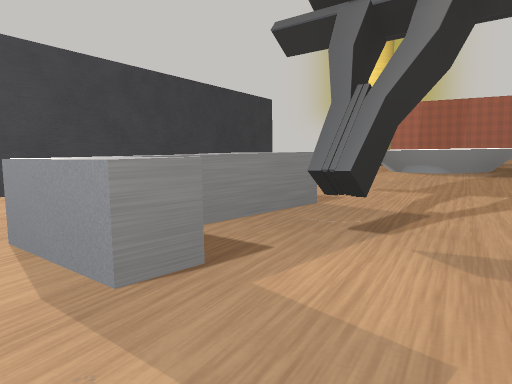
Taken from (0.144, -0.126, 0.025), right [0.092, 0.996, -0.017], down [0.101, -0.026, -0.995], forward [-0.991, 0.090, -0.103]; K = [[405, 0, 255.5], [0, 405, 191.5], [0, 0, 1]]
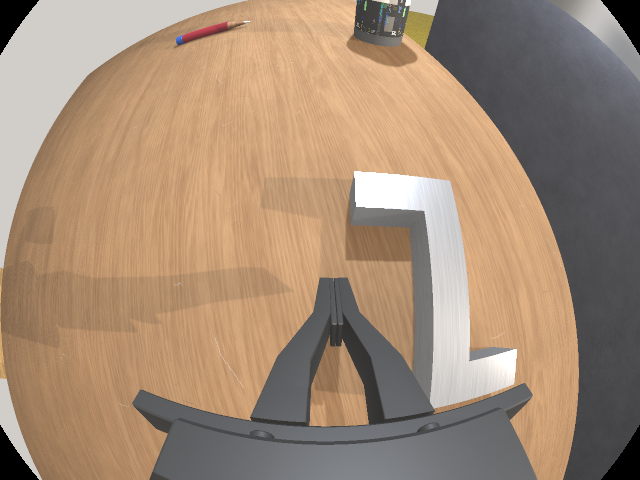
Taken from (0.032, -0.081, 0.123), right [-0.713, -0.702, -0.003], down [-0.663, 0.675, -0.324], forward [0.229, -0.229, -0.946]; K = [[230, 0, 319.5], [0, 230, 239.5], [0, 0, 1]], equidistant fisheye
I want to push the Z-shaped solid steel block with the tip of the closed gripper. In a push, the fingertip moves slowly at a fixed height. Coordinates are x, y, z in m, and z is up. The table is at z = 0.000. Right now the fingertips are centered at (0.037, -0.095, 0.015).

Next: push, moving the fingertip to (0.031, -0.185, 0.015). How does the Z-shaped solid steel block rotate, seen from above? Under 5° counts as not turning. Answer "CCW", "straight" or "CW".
CW
